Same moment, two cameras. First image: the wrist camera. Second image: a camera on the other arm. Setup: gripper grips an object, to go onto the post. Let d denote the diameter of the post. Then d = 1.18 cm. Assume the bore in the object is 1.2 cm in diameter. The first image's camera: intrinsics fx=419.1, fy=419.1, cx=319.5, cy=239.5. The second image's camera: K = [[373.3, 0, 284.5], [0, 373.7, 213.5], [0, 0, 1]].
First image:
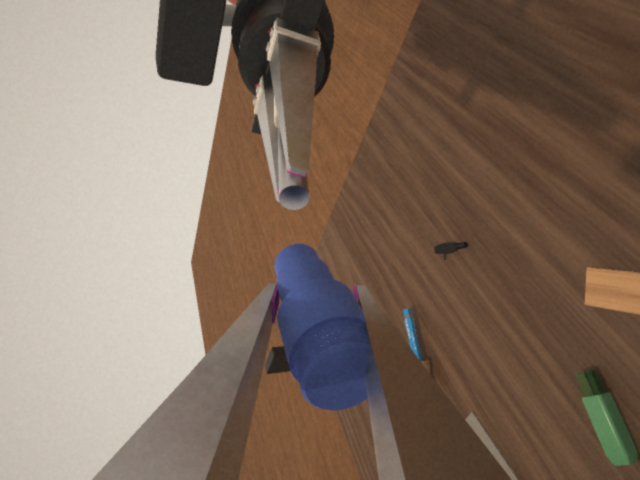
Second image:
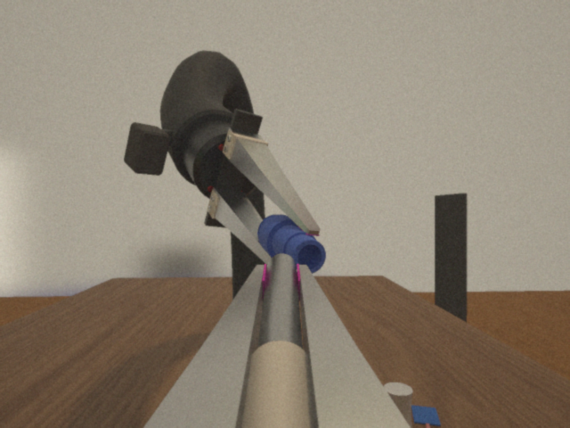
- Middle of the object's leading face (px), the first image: (296, 263)
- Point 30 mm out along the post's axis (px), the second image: (282, 243)
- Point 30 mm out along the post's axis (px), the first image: (297, 252)
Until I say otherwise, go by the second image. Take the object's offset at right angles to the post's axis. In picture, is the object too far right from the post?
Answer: Yes
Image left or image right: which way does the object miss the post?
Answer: Image right
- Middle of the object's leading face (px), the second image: (309, 257)
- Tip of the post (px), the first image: (294, 197)
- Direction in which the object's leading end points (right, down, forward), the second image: [0.30, 0.15, -0.94]
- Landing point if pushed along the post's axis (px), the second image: (313, 276)
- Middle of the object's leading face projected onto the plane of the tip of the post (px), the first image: (294, 224)
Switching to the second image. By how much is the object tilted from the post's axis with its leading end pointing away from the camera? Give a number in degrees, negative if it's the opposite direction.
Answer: -3.2
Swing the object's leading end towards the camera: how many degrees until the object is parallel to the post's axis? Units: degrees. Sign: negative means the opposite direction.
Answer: -3.2
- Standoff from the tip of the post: 22.1 mm
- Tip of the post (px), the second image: (281, 267)
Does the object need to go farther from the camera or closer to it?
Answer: Closer to the camera, by 5.0 mm.
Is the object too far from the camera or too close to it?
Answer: Too far from the camera, by 5.0 mm.
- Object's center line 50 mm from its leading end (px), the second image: (279, 235)
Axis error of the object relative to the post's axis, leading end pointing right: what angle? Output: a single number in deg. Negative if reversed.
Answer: 17.9
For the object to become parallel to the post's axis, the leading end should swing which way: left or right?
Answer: Left
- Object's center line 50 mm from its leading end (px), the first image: (334, 355)
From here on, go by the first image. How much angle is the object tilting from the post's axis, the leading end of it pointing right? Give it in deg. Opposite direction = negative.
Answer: -10.1
